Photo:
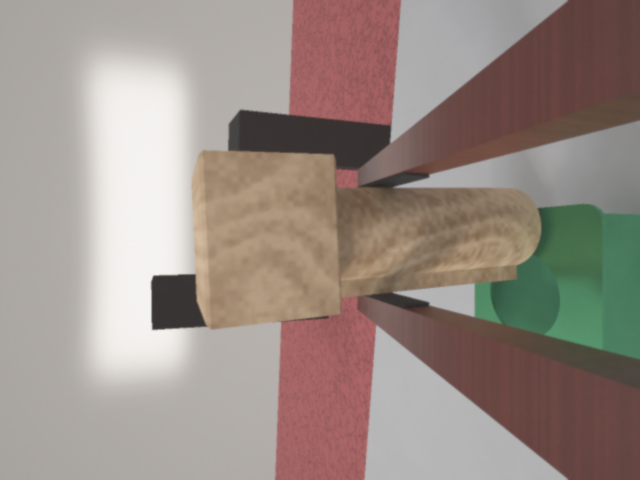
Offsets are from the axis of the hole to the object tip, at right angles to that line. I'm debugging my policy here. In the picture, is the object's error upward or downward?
Upward
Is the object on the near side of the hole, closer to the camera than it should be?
No
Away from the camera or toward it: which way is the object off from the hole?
away
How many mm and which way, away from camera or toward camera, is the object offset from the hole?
2.5 mm away from the camera.
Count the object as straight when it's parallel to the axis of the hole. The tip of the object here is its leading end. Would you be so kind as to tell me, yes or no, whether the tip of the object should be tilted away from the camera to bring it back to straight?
No
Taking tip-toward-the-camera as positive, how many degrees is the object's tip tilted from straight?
-2 degrees
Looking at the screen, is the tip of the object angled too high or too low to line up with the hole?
Too high
